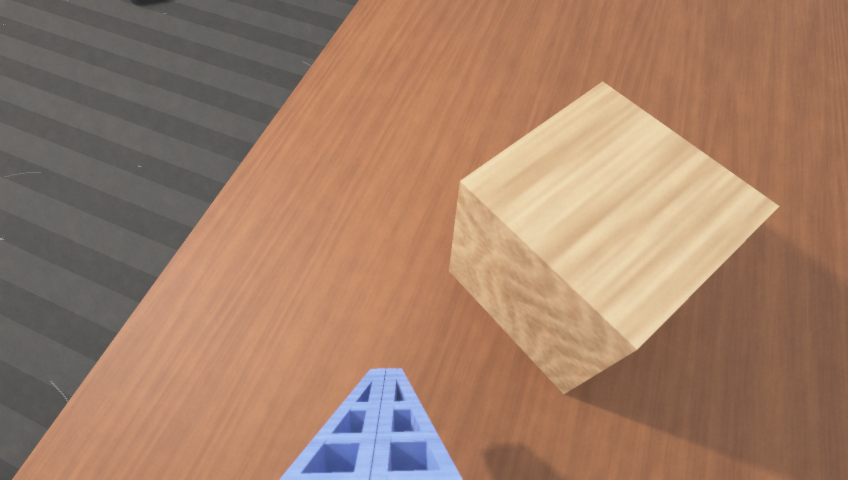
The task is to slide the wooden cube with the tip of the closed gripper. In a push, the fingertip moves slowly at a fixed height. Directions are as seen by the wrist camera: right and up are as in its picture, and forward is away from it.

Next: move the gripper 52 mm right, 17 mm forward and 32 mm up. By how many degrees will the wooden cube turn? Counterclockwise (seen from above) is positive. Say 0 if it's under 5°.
0

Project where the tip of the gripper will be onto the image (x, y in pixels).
(554, 260)

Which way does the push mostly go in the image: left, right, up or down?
right

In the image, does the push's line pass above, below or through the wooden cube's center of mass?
Through it

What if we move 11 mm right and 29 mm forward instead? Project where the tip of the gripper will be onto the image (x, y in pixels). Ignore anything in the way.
(424, 351)

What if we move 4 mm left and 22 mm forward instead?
(378, 357)

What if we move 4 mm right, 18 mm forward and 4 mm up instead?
(404, 347)

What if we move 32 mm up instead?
(386, 265)

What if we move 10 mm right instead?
(422, 377)
